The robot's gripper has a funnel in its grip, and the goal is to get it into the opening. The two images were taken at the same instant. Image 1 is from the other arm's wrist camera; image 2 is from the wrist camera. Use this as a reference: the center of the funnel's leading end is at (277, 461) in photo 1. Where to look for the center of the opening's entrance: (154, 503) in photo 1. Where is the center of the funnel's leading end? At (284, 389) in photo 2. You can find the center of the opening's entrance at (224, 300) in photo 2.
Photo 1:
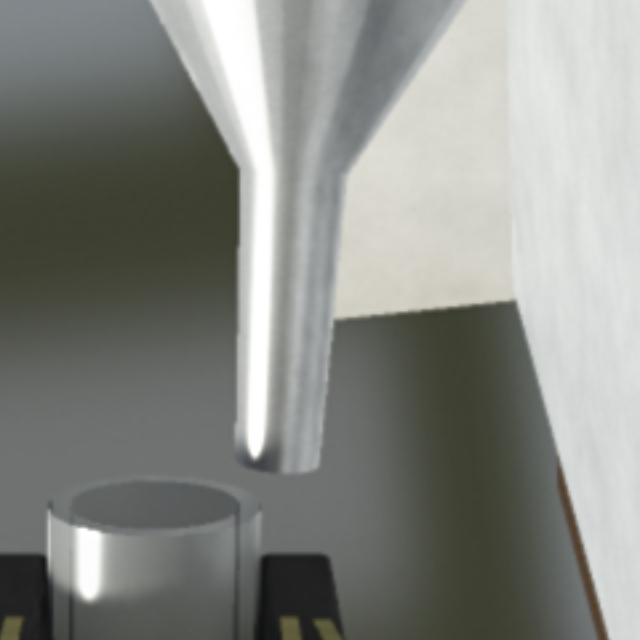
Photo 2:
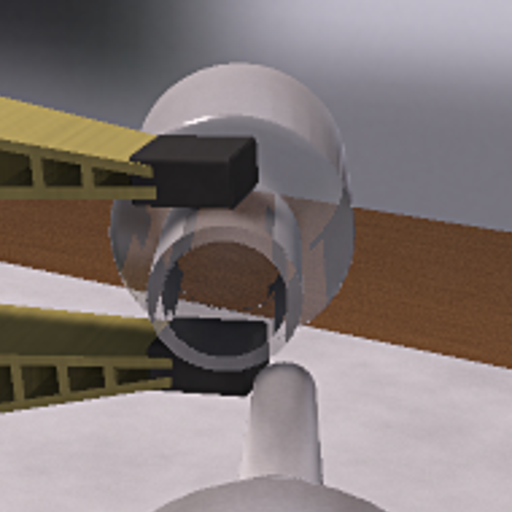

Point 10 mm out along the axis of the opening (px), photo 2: (221, 321)
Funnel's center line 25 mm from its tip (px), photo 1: (287, 290)
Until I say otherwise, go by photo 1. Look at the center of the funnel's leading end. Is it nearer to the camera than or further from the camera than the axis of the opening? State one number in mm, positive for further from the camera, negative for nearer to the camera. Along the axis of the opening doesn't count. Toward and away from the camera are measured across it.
10.7
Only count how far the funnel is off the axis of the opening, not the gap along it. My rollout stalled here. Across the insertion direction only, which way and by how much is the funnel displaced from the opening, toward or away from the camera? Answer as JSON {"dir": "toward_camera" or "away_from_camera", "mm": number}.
{"dir": "away_from_camera", "mm": 10.7}
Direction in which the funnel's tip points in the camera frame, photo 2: [0.01, -0.41, 0.91]
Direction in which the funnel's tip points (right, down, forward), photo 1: [-0.04, 0.99, 0.16]
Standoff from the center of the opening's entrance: 3.4 mm
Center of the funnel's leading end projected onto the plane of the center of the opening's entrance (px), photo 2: (284, 382)
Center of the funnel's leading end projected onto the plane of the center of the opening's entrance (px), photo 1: (277, 484)
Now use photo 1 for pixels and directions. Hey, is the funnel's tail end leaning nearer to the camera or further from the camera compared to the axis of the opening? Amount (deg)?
1 degree nearer
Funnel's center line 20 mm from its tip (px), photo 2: (281, 444)
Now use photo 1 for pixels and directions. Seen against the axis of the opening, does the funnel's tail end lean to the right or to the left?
Right
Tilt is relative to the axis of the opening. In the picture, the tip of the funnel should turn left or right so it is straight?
right
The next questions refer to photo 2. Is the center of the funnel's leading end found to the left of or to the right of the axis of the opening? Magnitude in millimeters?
12.2 mm right
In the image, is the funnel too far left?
No
